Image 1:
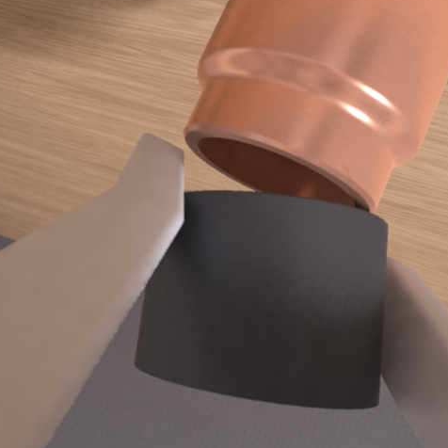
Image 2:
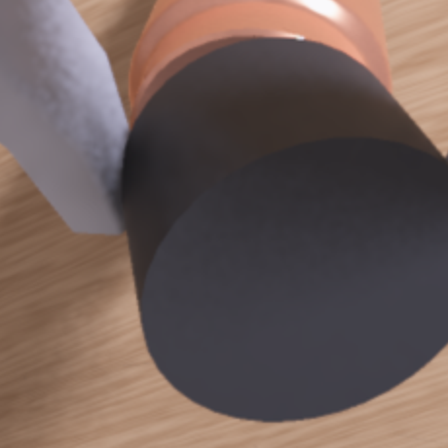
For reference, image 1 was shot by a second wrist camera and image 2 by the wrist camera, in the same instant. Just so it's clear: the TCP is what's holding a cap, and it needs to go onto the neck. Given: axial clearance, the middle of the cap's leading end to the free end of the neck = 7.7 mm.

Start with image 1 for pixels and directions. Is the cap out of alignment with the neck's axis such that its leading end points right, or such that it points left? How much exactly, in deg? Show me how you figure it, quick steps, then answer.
Leading end at (268, 216)
30 mm back along its center line: (252, 372)
If it were straight, that would be at (207, 357)
The difference has a component of 47.9 px right
At about 5.36 px/mm, that's 47.9 / 5.36 = 8.9 mm
Its back end leans asin(8.9 / 30) = 17° that way, so its leading end points left
=> 17° left

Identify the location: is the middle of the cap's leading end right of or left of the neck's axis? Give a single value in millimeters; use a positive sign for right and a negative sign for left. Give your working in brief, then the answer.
Leading end at (268, 216), neck at (273, 177)
Gap along the axis ≈ 7.7 mm
Pushed straight on, it lands at (283, 182)
Its miss has a component of 11.8 px right
Scale that way ≈ 5.0 px/mm
Offset = 11.8 / 5.0 = 2.4 mm
=> 2.4

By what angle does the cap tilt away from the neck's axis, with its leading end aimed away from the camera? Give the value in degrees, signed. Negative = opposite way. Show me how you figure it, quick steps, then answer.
If it were straight, the cap would be seen about 80° from end-on
It's seen about 80° from end-on
Its back end leans 80 - 80 = 0°
=> 0

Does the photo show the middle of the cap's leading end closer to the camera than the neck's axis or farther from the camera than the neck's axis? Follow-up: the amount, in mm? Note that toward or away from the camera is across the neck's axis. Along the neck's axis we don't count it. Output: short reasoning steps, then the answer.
Image 1: leading end at (268, 216), neck at (273, 177)
Image 2: leading end at (265, 172), neck at (253, 143)
Let g be the gap along the axis, d the offset away from image 1's camera, and s the offset to the right in image 1
s ≈ 2.4 mm
In image 1 it looks 7.6 mm out along the axis: 0.97 g + 0.24 d = 7.6
In image 2 it looks 4.2 mm out along the axis: 0.57 g + 0.76 d - 0.32 s = 4.2
Solving: g = 7.6 mm, d = 0.8 mm
=> 0.8 mm farther

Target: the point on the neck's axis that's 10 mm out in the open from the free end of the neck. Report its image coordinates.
(253, 222)

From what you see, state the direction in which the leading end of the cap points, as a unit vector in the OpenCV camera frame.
[0.13, -0.97, 0.20]

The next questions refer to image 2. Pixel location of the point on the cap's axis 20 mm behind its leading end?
(299, 246)

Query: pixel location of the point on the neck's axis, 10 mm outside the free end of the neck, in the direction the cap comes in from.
(248, 180)

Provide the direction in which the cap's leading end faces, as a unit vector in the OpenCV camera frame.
[-0.29, -0.66, 0.69]

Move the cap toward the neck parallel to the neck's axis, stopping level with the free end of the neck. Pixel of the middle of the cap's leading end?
(268, 144)
